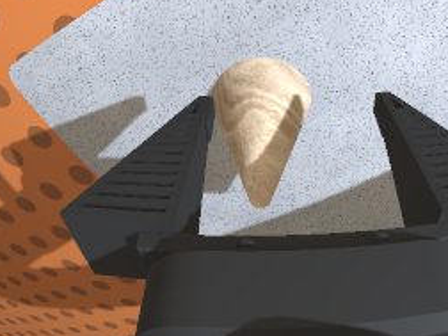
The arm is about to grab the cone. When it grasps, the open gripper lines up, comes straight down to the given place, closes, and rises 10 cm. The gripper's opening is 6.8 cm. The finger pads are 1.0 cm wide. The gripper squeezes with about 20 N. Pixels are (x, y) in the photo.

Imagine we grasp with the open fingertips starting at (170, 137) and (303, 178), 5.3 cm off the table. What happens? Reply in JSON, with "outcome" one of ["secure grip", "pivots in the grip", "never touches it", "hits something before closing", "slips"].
{"outcome": "secure grip"}
